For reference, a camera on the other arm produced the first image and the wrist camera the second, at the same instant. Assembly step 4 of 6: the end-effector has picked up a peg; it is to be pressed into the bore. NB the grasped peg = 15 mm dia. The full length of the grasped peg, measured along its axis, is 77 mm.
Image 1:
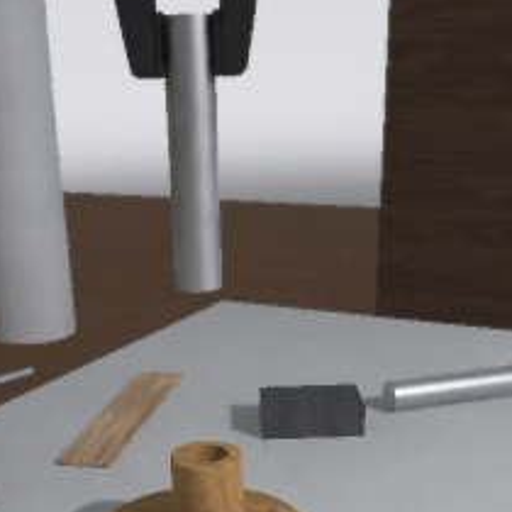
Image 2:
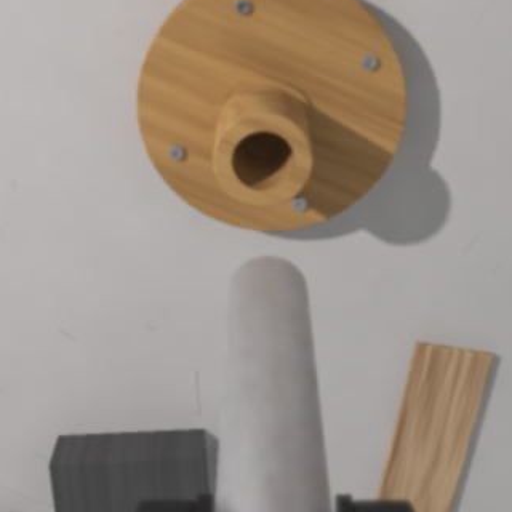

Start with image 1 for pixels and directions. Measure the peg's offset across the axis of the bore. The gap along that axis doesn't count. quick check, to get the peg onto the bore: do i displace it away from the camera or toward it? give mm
toward the camera, 5 mm
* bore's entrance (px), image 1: [206, 453]
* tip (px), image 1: [199, 286]
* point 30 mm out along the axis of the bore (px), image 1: [202, 369]
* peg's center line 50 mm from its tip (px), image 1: [191, 116]
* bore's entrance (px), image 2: [263, 161]
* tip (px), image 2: [267, 292]
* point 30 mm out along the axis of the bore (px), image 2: [264, 211]
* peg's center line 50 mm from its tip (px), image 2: [272, 476]
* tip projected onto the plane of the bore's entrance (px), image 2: [265, 179]
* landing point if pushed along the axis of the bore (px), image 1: [205, 448]
